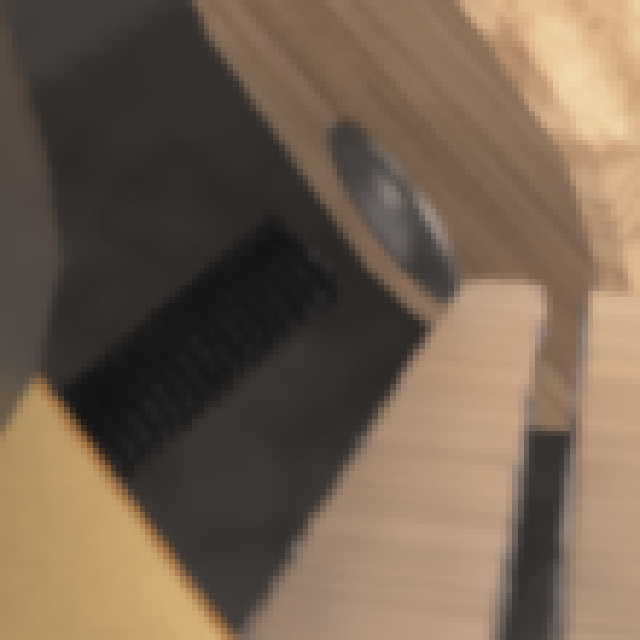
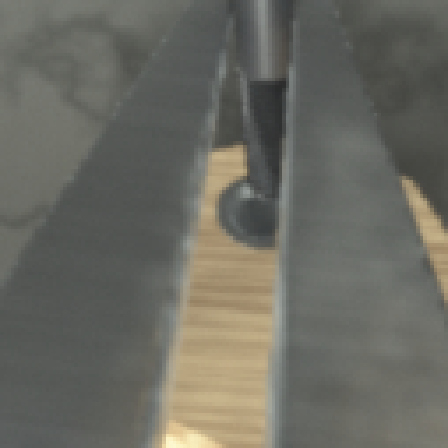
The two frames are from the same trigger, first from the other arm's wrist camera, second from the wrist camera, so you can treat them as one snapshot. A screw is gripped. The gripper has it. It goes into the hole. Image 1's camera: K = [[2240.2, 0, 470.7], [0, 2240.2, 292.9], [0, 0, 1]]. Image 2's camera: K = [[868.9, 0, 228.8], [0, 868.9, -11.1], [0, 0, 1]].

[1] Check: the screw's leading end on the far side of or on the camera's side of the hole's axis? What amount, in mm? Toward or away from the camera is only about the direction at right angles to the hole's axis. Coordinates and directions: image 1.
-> Far side, 1 mm

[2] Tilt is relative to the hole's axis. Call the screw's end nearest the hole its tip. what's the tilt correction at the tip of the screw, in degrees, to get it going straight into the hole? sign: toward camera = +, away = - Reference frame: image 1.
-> +5°

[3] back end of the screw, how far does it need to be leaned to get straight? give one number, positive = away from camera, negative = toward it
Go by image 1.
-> +5°

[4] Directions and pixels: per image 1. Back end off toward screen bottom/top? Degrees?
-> Toward screen bottom, 6°

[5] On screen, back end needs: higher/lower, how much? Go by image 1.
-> Higher, 6°
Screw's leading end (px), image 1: x=305, y=256
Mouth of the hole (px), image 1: x=390, y=214
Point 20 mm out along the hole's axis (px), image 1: x=233, y=321
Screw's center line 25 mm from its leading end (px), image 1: x=122, y=410
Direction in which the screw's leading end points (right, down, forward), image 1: [0.71, -0.62, 0.33]
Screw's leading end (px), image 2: x=272, y=181
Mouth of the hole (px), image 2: x=262, y=210
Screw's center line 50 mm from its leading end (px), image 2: x=264, y=15
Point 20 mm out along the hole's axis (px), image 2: x=269, y=151
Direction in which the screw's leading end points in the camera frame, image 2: [0.06, 0.78, 0.62]
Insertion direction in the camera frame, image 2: [-0.06, 0.80, 0.59]
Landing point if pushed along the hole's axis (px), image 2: x=269, y=209
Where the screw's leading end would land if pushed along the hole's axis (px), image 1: x=381, y=205
